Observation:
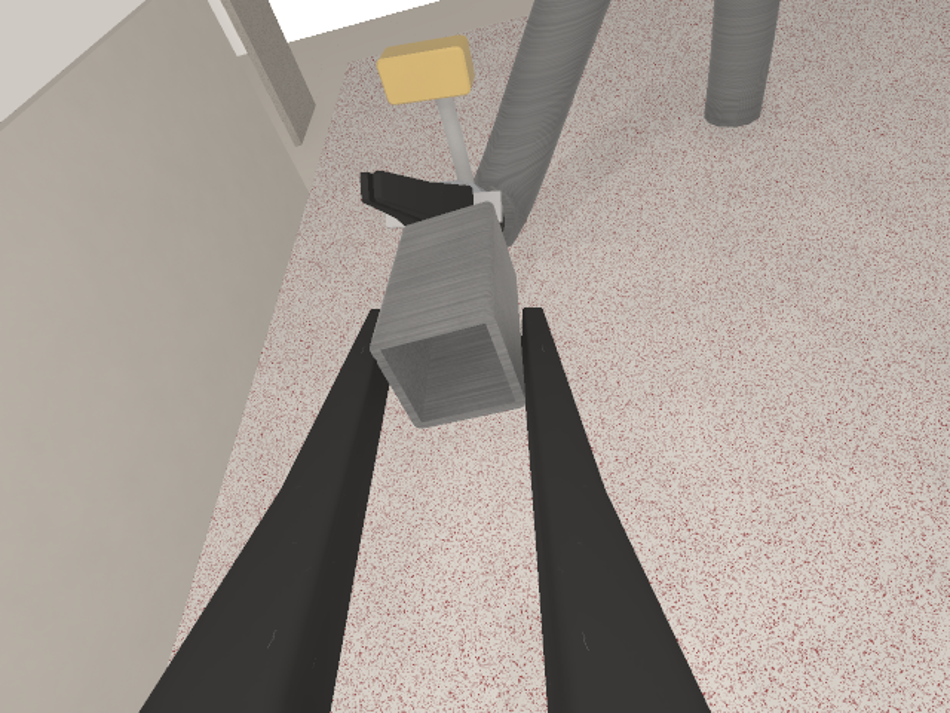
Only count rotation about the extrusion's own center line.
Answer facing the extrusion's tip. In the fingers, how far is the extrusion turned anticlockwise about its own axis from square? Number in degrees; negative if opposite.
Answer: -17
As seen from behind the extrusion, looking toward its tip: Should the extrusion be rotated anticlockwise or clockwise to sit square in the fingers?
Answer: clockwise
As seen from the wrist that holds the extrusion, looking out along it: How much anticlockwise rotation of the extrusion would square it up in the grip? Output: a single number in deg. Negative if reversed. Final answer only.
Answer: -17
